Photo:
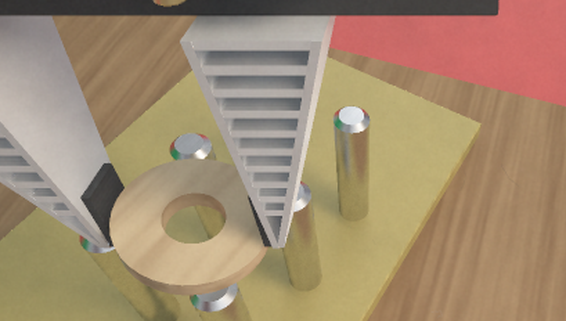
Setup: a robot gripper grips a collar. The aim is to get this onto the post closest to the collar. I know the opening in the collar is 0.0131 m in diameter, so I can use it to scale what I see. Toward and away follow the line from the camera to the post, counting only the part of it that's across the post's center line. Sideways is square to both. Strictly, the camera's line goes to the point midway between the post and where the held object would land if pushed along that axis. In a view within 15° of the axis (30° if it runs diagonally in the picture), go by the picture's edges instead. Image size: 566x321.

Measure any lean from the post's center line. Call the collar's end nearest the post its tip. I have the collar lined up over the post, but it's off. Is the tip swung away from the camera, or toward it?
Away from the camera.
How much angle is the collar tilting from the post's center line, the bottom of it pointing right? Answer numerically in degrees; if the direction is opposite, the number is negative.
-6
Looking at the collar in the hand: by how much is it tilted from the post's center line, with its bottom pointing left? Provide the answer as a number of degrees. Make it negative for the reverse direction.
6
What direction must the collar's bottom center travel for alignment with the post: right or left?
left
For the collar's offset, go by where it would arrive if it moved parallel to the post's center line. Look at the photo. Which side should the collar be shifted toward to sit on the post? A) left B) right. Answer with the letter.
A
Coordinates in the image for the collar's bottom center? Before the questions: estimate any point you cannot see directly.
[196, 229]
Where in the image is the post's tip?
[211, 287]
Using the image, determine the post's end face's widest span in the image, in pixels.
34 px
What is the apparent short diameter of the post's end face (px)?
27 px
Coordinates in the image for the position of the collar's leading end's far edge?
[170, 176]
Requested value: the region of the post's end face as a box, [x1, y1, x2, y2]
[195, 273, 228, 301]
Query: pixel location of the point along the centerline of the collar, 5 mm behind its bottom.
[194, 218]
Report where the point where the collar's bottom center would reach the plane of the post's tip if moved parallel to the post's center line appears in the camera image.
[223, 287]
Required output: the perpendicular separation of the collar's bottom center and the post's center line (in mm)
3.1 mm
